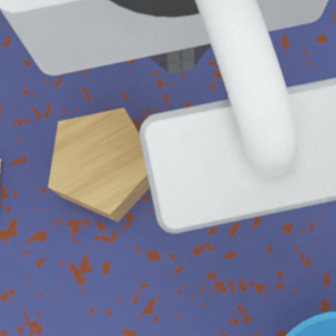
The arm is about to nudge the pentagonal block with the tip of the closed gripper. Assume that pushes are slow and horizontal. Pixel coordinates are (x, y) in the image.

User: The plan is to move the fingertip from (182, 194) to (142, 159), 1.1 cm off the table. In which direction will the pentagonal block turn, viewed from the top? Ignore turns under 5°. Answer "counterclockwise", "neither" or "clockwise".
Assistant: counterclockwise
